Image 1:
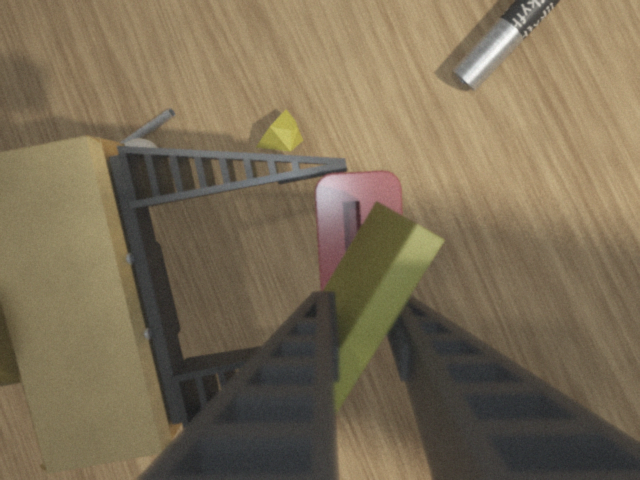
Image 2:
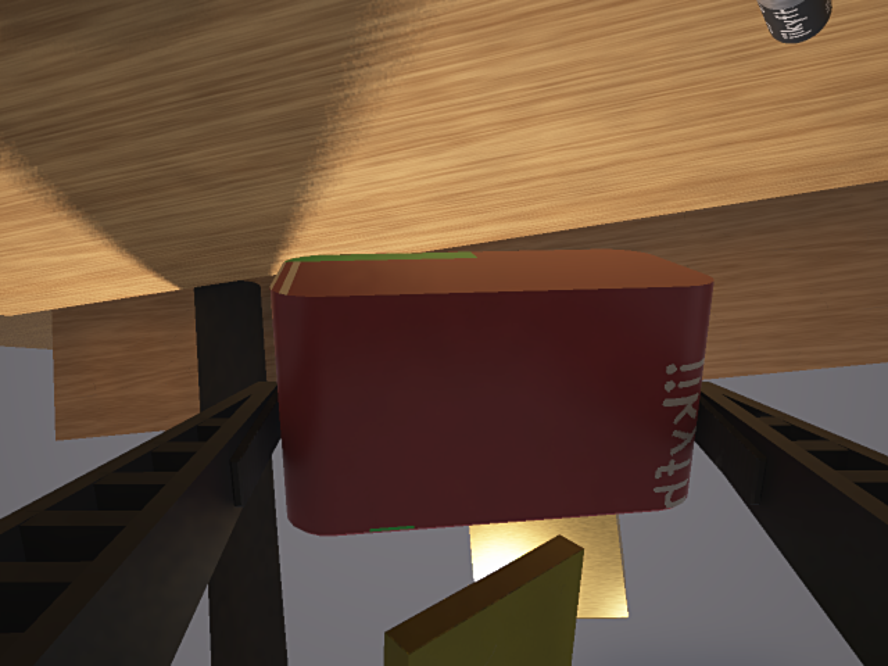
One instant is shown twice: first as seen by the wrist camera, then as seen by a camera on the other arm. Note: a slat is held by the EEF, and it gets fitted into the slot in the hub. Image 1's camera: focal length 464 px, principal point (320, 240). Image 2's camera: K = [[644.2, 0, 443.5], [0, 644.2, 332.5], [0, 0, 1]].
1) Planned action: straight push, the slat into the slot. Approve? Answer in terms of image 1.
No. Tilt the slat's back end 2° toward the top of the picture, pivoting on its tip. Twist it 33° anticlockwise, as seen from its back end. Move the slat 2.7 mm to the right and 2.6 mm toward the bottom of the picture. Then guide it straight in.
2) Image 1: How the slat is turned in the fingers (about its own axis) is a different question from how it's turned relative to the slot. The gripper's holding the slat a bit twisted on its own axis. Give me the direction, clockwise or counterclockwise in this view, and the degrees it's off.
Clockwise, 31°
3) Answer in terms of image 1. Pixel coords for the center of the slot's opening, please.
(354, 258)
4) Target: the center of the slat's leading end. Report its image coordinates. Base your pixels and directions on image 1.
(351, 260)
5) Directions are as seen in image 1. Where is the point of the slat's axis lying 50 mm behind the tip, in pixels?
(361, 295)
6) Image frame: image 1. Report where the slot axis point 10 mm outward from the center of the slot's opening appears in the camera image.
(355, 262)
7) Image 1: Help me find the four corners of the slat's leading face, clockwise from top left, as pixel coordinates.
(376, 200), (391, 209), (327, 317), (311, 309)
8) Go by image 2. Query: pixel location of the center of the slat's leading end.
(494, 585)
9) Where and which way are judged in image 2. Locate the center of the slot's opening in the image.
(480, 480)
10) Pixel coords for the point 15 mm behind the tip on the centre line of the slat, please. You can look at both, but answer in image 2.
(490, 649)
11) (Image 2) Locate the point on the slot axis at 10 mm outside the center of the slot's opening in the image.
(479, 526)
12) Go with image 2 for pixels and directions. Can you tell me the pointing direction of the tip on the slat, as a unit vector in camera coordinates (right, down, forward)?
[0.04, -0.96, -0.27]
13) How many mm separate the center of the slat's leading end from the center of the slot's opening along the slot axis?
21.6 mm
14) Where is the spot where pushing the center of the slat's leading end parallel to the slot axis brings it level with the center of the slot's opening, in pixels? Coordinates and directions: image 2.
(497, 486)
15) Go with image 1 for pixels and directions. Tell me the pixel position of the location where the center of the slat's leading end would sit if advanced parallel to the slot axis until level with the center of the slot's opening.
(348, 252)
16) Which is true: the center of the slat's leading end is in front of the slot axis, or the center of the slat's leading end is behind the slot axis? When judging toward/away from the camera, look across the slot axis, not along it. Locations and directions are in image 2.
in front
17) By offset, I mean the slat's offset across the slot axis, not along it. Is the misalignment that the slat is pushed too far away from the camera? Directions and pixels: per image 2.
No
